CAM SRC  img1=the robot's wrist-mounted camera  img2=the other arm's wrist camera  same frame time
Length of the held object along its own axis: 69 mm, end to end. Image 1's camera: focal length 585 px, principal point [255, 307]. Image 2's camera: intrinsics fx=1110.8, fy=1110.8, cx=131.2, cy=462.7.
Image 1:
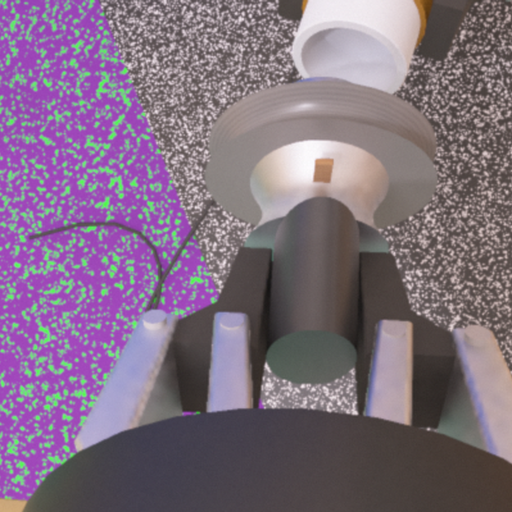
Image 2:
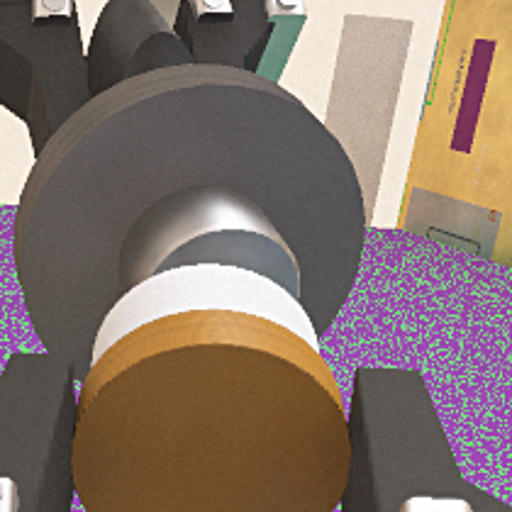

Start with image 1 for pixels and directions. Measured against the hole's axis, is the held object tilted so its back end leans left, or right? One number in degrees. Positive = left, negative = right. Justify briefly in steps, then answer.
Tip at [322, 108]
50 mm back along its center line: [313, 284]
If it were straight, that would be at [265, 277]
The difference has a component of 47.2 px right
At about 4.12 px/mm, that's 47.2 / 4.12 = 11.5 mm
Its back end leans asin(11.5 / 50) = 13° that way, so its tip points left
Answer: -13
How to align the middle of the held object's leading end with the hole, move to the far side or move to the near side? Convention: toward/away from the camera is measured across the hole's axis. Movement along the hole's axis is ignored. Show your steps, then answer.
Image 1: tip at [322, 108], hole at [347, 65]
Image 2: tip at [220, 304], hole at [205, 366]
Let g be the gap along the axis, d the offset away from image 1's camera, and s the offset to the right in image 1
s ≈ -2.9 mm
In image 1 it looks 12.0 mm out along the axis: 0.78 g + 0.62 d + 0.01 s = 12.0
In image 2 it looks 9.3 mm out along the axis: 0.52 g - 0.85 d - 0.03 s = 9.3
Solving: g = 16.2 mm, d = -0.9 mm
Answer: Far side
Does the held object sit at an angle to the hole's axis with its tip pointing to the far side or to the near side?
Far side
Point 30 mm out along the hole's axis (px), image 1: [317, 157]
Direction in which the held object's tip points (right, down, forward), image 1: [0.07, -0.95, 0.30]
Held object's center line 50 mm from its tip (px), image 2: [148, 175]
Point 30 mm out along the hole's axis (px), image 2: [200, 271]
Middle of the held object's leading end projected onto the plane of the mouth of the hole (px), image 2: [225, 358]
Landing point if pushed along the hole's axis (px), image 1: [338, 59]
